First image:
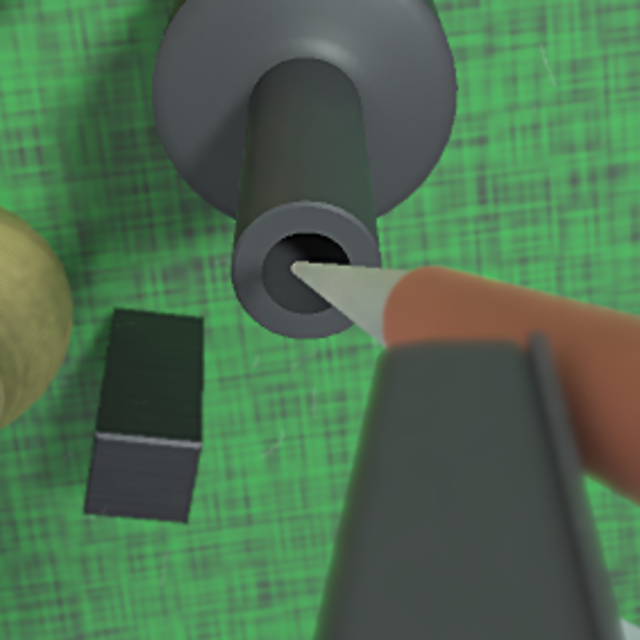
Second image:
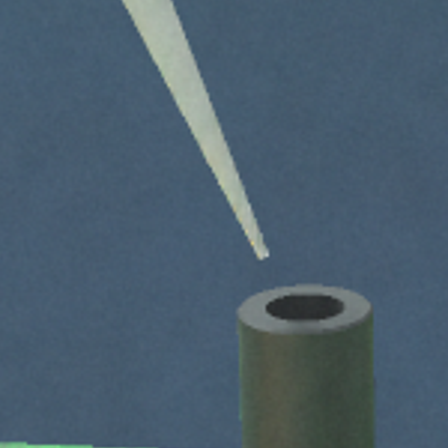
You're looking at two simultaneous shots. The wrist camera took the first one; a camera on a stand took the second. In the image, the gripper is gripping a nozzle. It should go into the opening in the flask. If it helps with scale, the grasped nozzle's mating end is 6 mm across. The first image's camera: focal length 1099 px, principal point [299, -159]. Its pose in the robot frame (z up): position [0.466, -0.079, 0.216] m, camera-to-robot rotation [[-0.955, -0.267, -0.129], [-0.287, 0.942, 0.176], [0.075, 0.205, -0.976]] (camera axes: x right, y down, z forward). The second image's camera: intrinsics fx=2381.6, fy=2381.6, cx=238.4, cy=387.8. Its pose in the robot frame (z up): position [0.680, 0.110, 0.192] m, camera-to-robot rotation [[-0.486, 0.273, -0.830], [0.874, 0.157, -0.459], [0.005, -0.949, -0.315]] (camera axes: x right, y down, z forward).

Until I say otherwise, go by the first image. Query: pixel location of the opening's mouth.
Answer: [306, 273]
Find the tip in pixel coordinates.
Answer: [297, 268]
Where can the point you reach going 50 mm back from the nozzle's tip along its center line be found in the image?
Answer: [488, 345]
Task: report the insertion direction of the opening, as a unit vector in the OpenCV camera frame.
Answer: [0.00, -0.18, 0.98]
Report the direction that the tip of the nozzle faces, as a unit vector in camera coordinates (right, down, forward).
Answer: [-0.22, 0.28, 0.94]
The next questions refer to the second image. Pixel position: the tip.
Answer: [264, 257]
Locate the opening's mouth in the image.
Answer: [305, 307]
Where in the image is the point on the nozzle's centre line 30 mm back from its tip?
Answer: [159, 25]
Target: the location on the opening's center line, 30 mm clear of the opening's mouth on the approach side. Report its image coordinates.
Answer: [299, 61]
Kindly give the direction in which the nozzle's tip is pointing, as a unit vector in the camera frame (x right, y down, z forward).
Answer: [0.41, 0.91, 0.04]
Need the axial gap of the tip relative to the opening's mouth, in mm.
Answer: 6.4 mm
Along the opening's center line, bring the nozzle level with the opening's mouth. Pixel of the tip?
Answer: [265, 308]
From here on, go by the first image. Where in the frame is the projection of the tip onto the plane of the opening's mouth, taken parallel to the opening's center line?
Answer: [297, 233]
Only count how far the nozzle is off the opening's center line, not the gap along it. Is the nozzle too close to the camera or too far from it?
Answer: Too close
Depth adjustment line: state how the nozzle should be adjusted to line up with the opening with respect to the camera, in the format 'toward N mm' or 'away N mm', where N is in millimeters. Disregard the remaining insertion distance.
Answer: away 4.6 mm
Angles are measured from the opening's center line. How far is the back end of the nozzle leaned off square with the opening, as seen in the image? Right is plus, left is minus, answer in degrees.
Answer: 13°
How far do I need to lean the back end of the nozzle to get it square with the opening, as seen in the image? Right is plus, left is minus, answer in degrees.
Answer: -13°
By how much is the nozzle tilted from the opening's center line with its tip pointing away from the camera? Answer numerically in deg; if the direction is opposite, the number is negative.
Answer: +27
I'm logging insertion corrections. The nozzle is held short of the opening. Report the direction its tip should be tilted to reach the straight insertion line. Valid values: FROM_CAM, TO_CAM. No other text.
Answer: TO_CAM
